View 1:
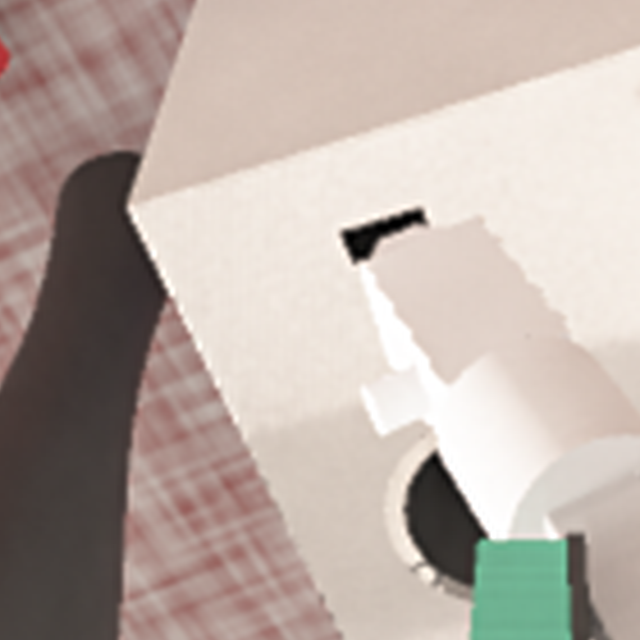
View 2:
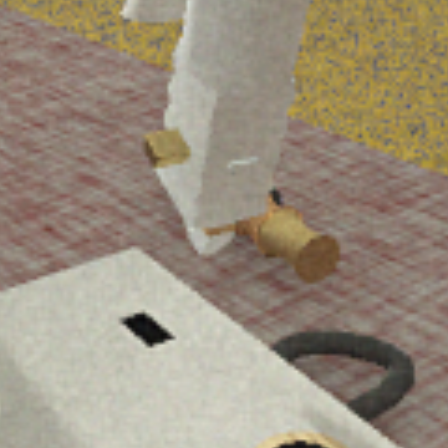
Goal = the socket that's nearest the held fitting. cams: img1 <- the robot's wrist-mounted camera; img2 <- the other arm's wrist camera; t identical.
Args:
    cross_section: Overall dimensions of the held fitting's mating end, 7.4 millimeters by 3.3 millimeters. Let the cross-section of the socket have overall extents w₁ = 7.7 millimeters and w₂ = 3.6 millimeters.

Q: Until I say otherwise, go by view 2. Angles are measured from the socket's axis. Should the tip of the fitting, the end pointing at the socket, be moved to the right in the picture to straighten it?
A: Yes
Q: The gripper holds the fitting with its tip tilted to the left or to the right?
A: The tip is tilted to the left.
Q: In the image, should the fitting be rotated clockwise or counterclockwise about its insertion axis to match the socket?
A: counterclockwise
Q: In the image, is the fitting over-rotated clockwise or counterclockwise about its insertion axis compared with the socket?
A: clockwise
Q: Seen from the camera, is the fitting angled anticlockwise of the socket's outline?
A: No
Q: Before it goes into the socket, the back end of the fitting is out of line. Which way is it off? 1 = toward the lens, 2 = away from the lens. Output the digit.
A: 1
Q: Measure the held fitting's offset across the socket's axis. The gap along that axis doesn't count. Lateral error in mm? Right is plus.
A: 7 mm
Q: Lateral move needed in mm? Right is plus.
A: -7 mm
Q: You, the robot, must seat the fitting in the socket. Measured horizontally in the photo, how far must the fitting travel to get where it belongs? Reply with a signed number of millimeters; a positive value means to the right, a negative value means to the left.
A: -7 mm
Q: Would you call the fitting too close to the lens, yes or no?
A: Yes
